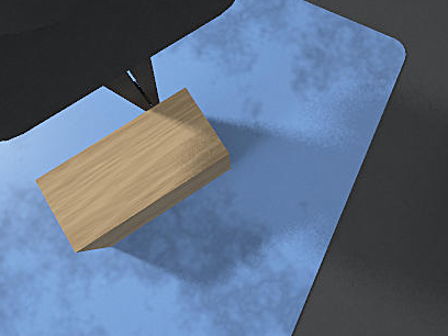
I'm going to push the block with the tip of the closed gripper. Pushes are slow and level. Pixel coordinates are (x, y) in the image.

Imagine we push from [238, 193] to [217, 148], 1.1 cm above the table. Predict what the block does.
It slides, and turns counterclockwise by about 20° (seen from above).
